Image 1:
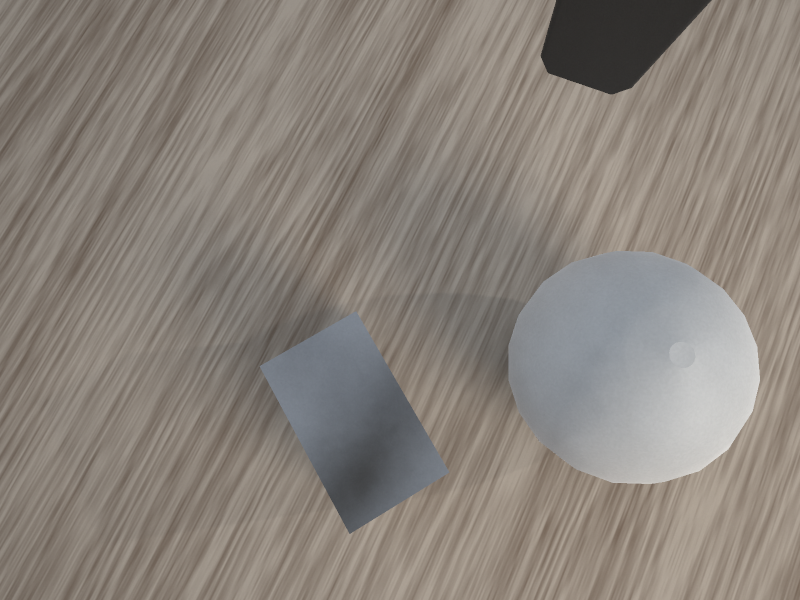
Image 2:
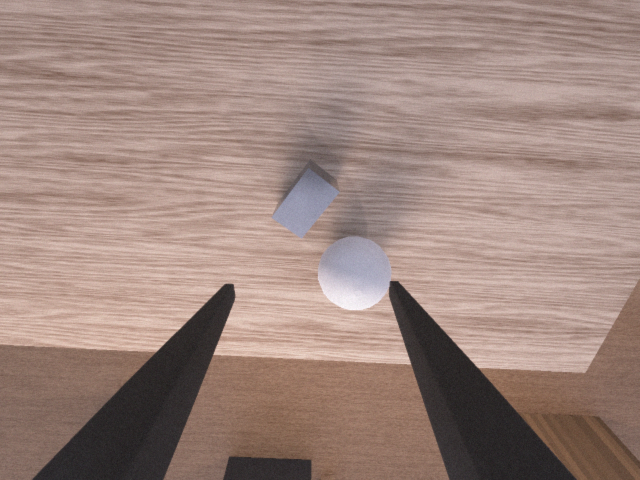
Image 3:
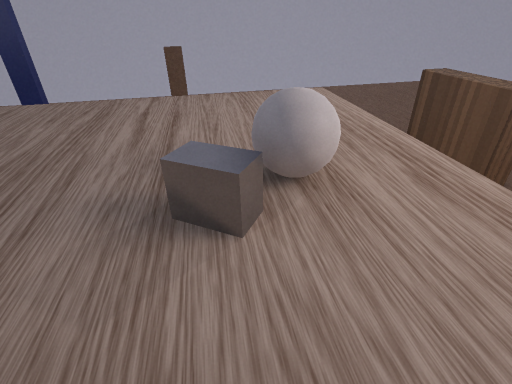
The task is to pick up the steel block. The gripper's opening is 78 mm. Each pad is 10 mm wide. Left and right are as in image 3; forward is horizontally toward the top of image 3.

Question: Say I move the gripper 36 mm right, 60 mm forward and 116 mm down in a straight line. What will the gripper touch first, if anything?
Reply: The ball
